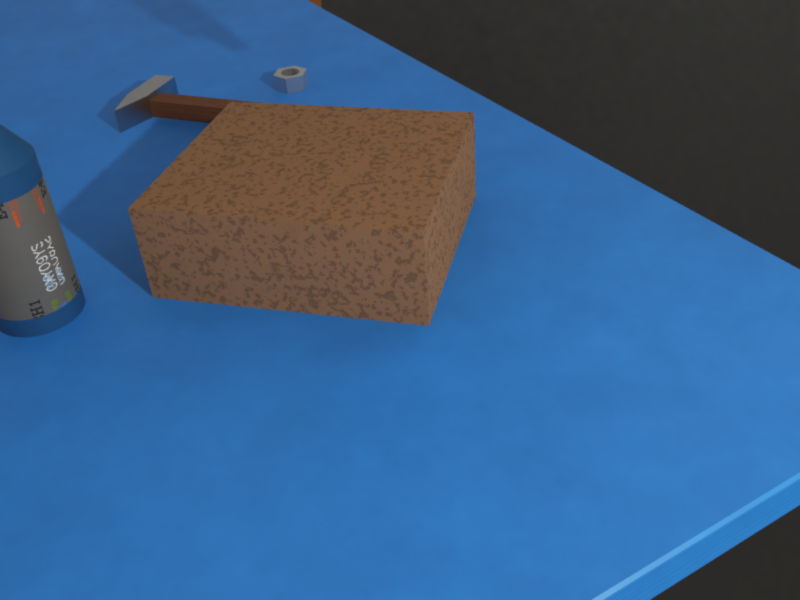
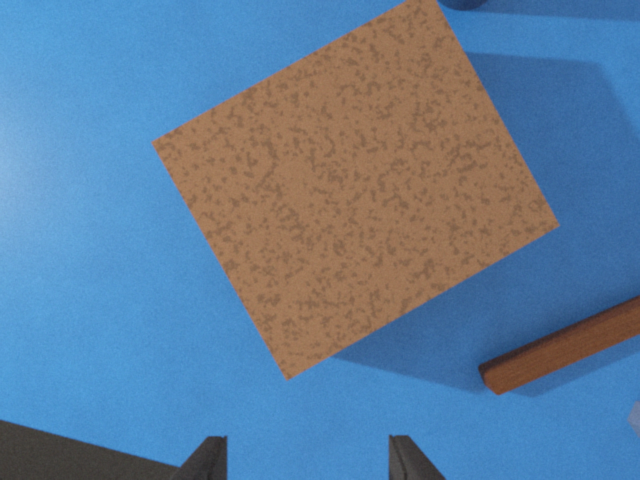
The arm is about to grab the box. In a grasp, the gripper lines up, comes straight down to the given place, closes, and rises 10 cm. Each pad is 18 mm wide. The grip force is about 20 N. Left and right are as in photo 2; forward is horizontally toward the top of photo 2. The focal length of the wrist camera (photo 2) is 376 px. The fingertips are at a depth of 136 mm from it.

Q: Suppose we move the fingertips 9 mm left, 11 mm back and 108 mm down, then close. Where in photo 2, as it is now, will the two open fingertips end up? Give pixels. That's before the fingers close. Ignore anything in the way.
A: (251, 377) and (341, 377)

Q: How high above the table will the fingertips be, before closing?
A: 78 mm

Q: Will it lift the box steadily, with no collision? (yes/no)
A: no
